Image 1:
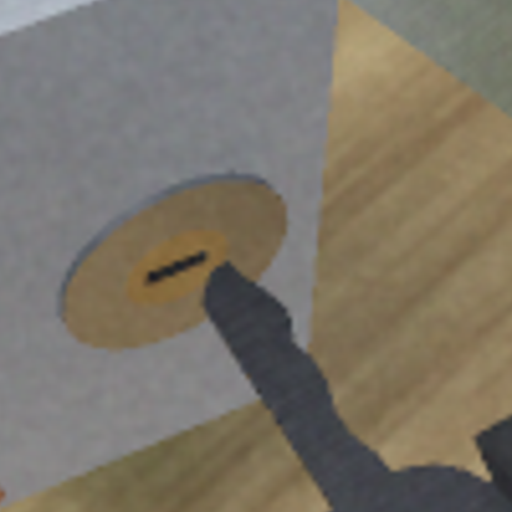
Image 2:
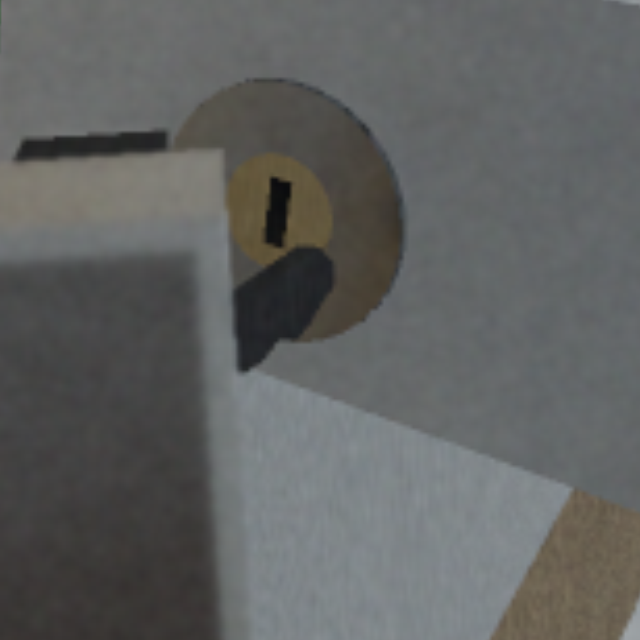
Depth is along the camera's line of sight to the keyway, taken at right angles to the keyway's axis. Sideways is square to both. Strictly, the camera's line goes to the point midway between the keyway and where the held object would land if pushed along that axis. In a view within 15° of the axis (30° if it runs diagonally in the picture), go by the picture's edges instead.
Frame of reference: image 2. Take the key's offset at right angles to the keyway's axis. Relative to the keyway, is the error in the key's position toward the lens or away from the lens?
Toward the lens
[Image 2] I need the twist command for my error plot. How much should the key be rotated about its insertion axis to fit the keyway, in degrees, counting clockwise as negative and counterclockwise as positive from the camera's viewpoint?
-11°
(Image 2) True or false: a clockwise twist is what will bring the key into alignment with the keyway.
True
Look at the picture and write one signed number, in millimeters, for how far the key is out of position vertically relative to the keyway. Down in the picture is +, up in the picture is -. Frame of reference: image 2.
+8.3 mm
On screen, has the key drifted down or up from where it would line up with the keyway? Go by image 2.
Down
